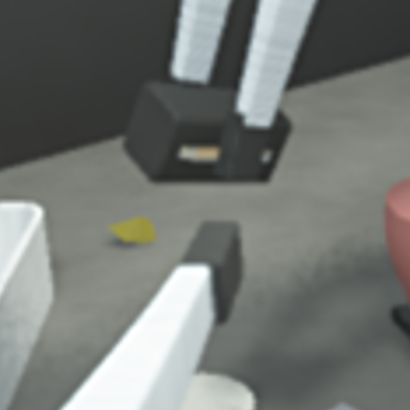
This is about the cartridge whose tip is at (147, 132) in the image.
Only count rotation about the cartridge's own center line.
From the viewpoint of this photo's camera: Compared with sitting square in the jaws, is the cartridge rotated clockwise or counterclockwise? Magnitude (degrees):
clockwise, 13°
